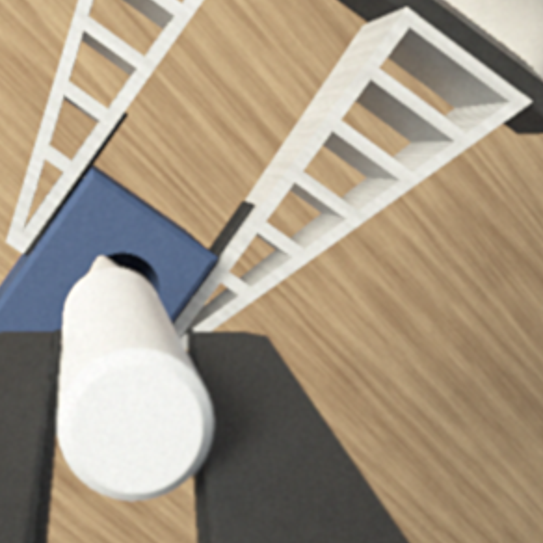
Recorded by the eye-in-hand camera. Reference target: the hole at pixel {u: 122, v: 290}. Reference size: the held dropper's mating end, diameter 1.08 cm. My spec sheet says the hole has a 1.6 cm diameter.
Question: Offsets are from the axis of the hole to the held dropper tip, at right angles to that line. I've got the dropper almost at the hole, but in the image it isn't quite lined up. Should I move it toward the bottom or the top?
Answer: bottom
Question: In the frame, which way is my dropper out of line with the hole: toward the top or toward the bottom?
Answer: top
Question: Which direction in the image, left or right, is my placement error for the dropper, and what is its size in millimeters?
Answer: Left, 5 mm
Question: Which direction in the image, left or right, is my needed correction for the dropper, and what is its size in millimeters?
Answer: Right, 5 mm
